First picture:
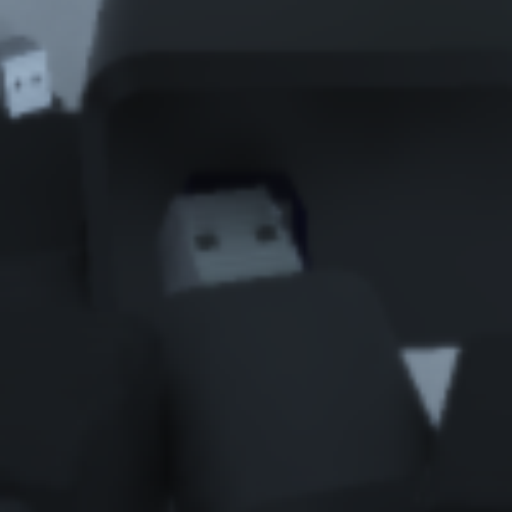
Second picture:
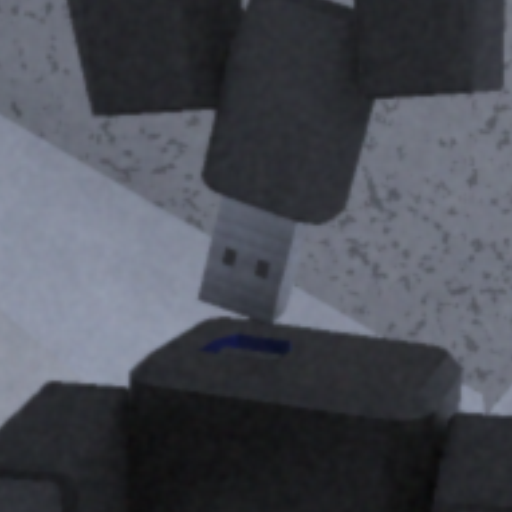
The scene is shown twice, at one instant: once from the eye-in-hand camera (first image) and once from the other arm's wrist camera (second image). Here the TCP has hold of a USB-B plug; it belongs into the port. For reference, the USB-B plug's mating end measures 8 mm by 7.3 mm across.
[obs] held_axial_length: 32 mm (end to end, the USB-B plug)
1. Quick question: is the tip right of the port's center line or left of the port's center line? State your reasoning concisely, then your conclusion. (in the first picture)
Tip at (221, 240), port at (241, 224)
Gap along the axis ≈ 4.2 mm
Pushed straight in, it lands at (223, 208)
Its miss has a component of 18.6 px left
Scale that way ≈ 16.0 px/mm
Offset = 18.6 / 16.0 = 1.2 mm
So: Left
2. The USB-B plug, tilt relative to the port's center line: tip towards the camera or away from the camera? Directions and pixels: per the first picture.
Towards
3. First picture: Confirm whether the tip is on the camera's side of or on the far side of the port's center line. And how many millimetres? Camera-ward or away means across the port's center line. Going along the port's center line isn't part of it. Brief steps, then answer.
The first picture: tip at (221, 240), port at (241, 224)
The second picture: tip at (246, 303), port at (250, 346)
Let g be the gap along the axis, d the offset away from the first picture's camera, and s the offset to the right in the first picture
s ≈ -1.2 mm
In the first picture it looks 1.1 mm out along the axis: 0.48 g + 0.88 d + 0.01 s = 1.1
In the second picture it looks 4.5 mm out along the axis: 0.96 g - 0.26 d - 0.13 s = 4.5
Solving: g = 4.2 mm, d = -1.0 mm
So: 1.0 mm to the camera's side
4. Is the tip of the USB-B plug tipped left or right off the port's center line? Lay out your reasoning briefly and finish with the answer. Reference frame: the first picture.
Tip at (221, 240)
20 mm back along its center line: (288, 424)
If it were straight, that would be at (206, 413)
The difference has a component of 81.9 px right
At about 18.43 px/mm, that's 81.9 / 18.43 = 4.4 mm
Its rear end leans asin(4.4 / 20) = 13° that way, so its tip points left
So: Left
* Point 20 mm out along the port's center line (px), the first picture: (230, 390)
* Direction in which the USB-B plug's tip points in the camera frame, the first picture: [-0.39, -0.50, 0.77]
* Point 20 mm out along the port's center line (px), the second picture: (258, 156)
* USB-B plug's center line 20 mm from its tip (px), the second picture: (292, 123)
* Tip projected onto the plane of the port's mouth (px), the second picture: (245, 342)
